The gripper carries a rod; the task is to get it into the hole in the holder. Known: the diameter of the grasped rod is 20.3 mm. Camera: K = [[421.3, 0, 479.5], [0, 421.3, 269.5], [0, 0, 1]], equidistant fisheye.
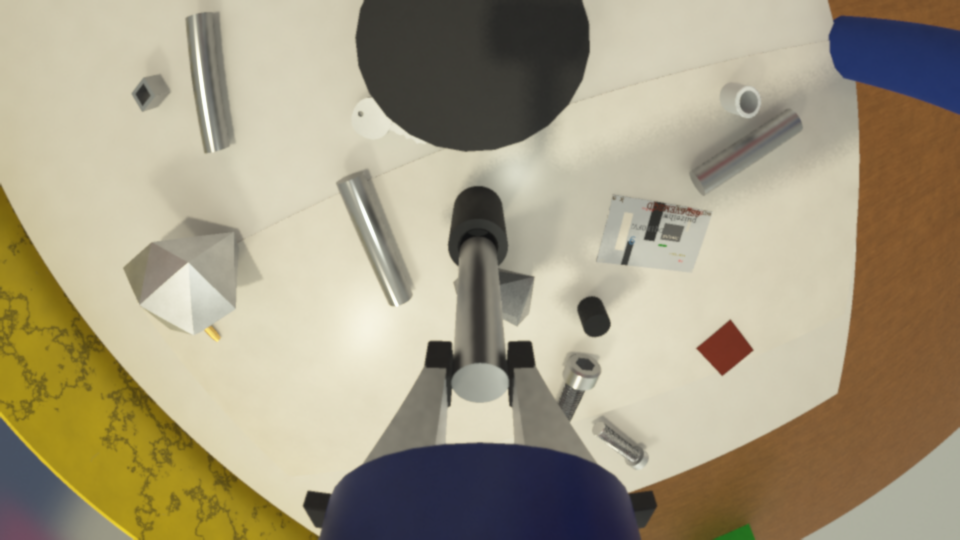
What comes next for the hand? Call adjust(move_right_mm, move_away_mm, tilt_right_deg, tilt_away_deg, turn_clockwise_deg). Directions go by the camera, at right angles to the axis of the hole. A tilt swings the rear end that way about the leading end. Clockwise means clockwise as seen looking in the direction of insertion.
adjust(0.0, 0.0, -1, -1, 0)
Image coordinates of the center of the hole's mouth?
[478, 246]
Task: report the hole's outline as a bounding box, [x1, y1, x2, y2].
[459, 230, 496, 262]
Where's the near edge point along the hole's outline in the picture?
[478, 230]
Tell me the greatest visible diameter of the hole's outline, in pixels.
36 px
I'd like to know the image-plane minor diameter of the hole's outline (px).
32 px
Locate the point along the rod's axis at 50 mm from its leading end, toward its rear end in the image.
[478, 305]
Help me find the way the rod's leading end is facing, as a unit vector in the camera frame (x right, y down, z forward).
[-0.01, -0.50, 0.87]
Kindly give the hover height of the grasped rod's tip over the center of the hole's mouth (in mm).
8.0 mm
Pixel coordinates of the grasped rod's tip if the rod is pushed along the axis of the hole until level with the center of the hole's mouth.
[478, 246]
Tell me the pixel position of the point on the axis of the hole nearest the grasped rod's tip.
[477, 253]
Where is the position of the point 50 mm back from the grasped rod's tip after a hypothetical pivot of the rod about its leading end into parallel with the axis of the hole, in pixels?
[477, 304]
